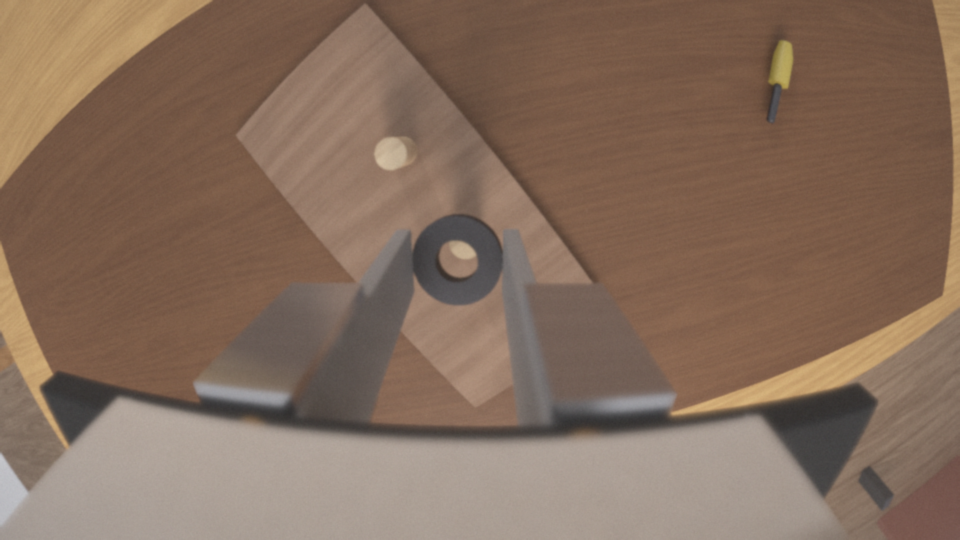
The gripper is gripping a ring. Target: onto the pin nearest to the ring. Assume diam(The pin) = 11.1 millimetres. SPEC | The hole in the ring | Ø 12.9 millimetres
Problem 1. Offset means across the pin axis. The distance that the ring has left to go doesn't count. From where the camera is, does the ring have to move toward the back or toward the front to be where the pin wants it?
front

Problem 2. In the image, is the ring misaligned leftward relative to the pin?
Yes

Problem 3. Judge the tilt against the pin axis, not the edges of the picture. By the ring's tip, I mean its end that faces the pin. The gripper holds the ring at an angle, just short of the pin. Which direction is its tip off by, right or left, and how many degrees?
Right, 6 degrees

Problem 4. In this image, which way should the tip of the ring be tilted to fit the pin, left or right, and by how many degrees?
Left, 6 degrees

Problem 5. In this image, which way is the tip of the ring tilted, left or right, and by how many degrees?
Right, 6 degrees
